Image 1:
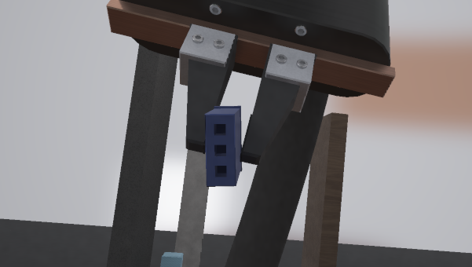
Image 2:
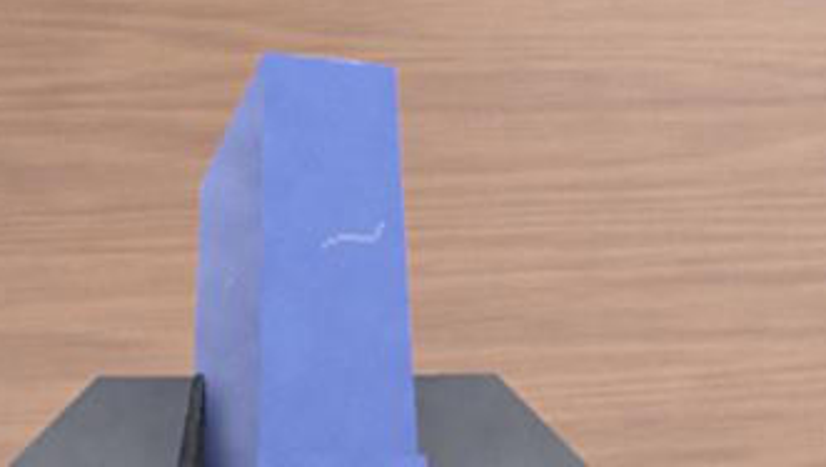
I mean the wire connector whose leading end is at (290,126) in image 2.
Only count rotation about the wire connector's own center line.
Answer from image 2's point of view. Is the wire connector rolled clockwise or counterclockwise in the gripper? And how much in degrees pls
14 degrees clockwise
